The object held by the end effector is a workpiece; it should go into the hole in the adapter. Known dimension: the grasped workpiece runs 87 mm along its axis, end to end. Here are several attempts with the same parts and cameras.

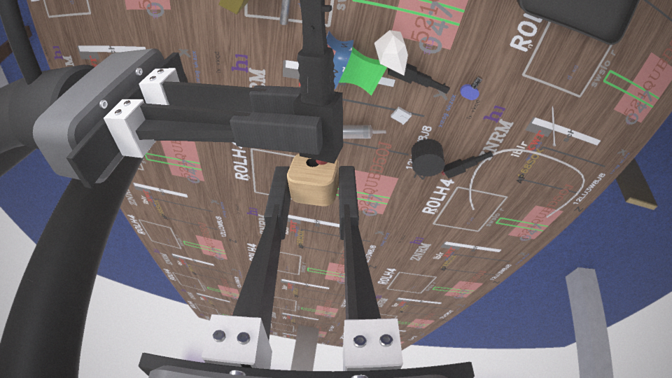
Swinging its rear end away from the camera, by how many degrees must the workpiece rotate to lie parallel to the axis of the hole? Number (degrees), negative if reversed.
-0.3
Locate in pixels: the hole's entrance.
(313, 162)
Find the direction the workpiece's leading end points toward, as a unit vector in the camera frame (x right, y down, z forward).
[0.03, 0.69, 0.72]
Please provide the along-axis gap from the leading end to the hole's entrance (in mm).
2 mm

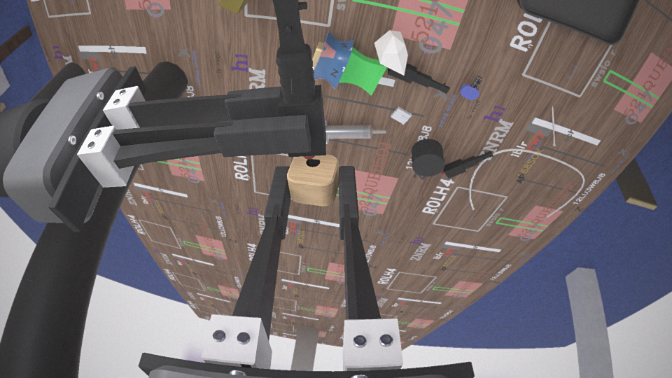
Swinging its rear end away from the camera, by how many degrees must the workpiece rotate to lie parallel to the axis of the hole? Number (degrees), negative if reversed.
+5.4
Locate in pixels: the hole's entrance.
(313, 162)
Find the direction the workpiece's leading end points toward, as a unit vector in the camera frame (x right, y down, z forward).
[0.06, 0.61, 0.79]
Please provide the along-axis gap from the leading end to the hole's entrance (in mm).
5 mm
